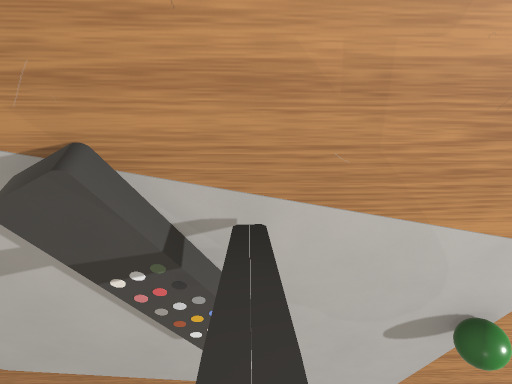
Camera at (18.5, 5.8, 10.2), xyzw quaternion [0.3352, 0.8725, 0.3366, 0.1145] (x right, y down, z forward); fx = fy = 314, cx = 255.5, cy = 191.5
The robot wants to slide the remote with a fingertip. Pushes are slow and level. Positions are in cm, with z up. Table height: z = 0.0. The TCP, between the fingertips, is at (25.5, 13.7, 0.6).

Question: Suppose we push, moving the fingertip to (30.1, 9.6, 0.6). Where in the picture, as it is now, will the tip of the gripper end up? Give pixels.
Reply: (111, 229)

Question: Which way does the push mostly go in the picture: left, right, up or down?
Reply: left

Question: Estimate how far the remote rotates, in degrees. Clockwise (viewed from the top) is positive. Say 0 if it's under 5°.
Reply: -18

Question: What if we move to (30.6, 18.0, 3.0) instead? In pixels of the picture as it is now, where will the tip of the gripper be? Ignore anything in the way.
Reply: (233, 343)

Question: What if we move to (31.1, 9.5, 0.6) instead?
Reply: (96, 238)
